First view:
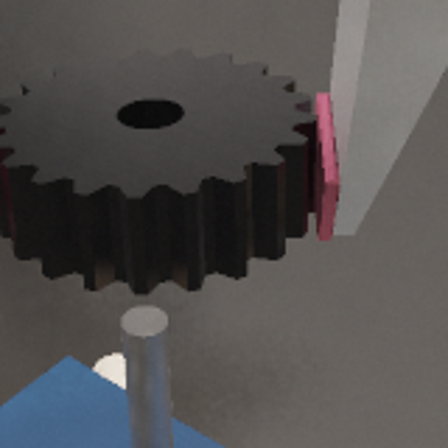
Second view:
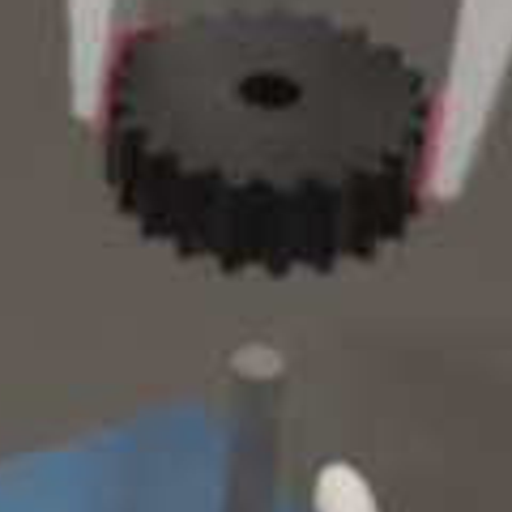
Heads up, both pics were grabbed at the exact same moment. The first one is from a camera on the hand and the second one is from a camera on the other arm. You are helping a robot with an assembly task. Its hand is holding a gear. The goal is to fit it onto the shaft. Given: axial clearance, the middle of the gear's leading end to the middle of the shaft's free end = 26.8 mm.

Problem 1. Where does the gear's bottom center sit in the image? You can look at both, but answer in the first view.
(156, 204)
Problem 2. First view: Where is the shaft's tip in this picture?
(144, 321)
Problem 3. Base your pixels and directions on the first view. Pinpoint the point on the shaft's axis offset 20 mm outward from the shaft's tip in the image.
(138, 219)
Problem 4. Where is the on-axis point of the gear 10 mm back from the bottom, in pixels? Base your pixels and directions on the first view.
(152, 141)
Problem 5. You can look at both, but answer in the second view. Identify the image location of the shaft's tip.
(258, 361)
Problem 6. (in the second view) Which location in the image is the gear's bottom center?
(263, 175)
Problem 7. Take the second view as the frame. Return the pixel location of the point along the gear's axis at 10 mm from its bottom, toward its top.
(267, 116)
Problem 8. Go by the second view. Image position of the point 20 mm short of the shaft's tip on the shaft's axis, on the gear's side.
(268, 242)
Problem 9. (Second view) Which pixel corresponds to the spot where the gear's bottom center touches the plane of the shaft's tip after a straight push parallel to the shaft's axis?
(251, 335)
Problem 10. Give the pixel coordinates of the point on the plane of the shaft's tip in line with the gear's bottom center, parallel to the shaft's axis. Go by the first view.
(162, 344)
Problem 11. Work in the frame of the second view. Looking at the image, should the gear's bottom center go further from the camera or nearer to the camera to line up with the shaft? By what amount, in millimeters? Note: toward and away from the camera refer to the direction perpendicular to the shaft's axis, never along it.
nearer, 6.2 mm
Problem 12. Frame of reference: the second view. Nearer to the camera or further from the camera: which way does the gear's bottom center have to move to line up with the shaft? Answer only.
nearer
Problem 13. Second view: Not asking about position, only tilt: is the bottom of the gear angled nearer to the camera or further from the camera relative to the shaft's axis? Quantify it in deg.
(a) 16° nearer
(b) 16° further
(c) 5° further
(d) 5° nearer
c
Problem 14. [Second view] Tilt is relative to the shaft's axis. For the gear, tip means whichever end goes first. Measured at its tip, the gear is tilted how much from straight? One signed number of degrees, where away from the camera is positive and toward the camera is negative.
+5°
